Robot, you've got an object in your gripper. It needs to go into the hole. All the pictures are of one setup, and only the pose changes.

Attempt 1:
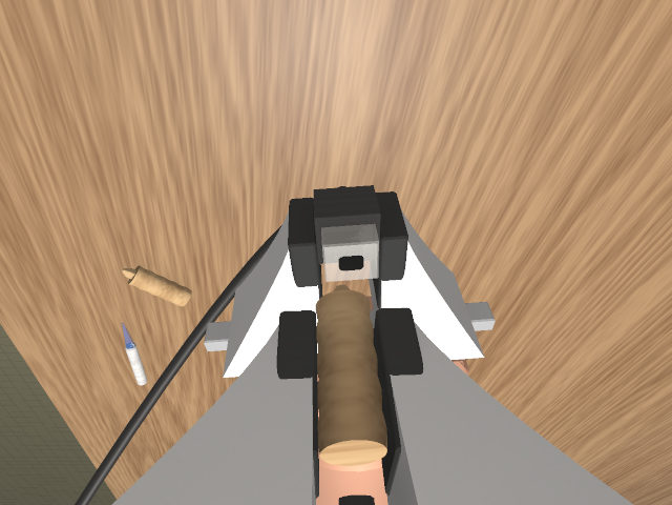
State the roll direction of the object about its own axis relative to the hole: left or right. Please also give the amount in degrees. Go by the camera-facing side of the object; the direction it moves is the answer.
6 deg left
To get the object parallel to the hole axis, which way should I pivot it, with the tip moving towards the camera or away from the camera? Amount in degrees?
3 deg away
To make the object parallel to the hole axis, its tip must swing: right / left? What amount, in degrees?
1 deg left
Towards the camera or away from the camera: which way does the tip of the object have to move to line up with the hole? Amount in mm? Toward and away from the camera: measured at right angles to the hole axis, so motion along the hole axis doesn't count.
4.8 mm towards
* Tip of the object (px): (341, 287)
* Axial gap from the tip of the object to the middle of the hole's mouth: 2.6 mm

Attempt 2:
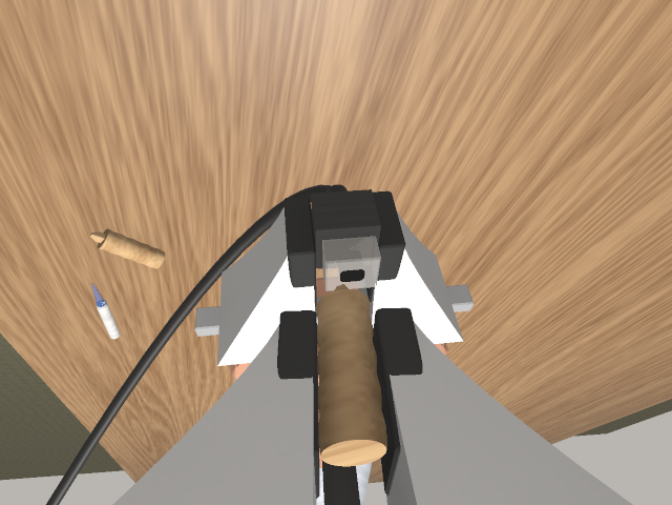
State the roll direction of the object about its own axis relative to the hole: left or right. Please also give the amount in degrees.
30 deg left
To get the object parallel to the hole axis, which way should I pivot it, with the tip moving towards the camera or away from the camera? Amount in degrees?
8 deg towards
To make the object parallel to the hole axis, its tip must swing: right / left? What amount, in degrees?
3 deg left
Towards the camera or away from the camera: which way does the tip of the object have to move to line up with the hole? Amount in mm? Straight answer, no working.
0.4 mm towards
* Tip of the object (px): (341, 287)
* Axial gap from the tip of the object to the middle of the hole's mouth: 2.4 mm

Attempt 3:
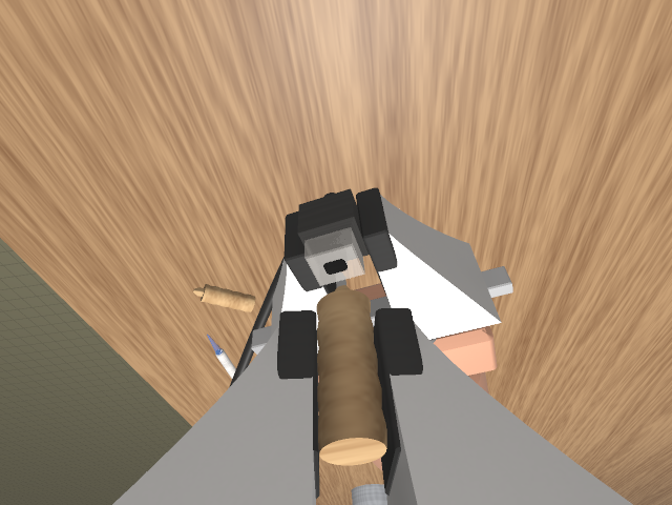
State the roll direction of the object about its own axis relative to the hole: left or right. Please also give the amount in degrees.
0 deg
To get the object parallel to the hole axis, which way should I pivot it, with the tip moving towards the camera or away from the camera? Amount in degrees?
1 deg towards
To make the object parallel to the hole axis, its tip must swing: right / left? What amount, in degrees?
0 deg
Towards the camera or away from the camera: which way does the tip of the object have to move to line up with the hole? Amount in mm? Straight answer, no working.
3.4 mm away
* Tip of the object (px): (342, 287)
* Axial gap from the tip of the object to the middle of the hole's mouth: 10.8 mm

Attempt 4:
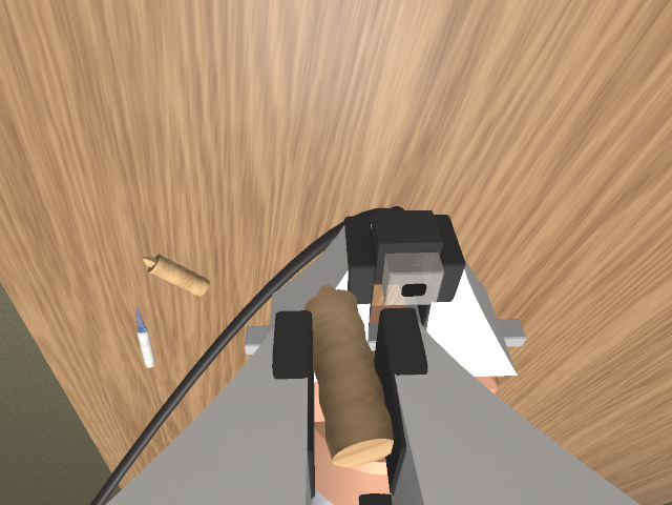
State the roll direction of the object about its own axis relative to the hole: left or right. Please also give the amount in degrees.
23 deg left
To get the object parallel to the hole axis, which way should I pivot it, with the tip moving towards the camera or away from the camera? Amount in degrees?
3 deg away
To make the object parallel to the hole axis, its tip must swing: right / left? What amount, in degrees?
8 deg right
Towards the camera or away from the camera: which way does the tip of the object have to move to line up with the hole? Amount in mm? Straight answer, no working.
5.5 mm away
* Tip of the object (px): (325, 287)
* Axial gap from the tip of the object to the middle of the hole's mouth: 0.3 mm

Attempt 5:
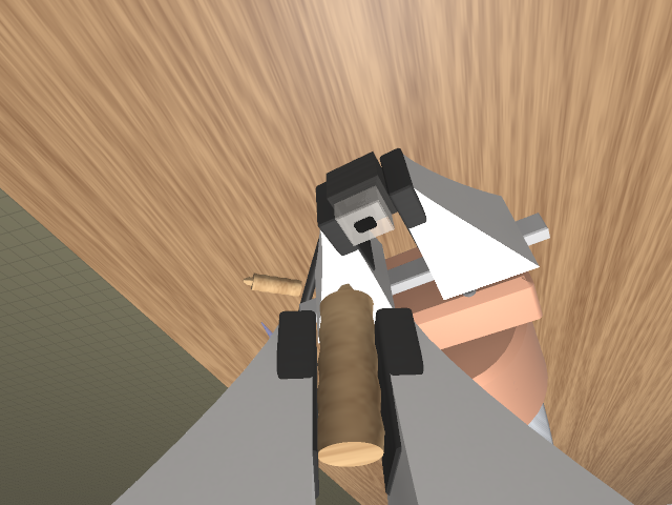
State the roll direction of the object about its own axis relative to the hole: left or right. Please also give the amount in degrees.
2 deg right
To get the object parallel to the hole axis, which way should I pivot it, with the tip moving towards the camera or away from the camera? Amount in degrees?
1 deg away
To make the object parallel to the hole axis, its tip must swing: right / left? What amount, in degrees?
2 deg left
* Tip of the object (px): (345, 286)
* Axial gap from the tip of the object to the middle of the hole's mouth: 22.4 mm
